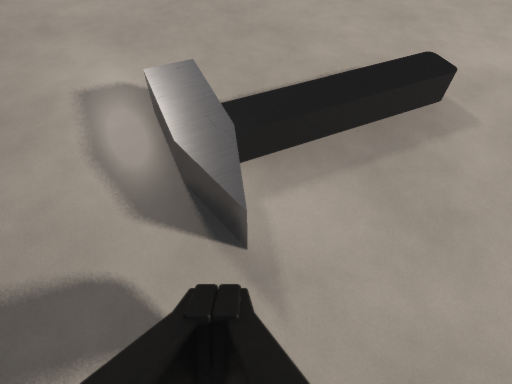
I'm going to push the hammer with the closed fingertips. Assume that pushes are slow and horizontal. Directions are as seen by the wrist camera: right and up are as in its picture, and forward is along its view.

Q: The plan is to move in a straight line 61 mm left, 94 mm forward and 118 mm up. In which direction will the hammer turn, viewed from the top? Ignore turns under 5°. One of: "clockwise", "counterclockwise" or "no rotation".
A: no rotation
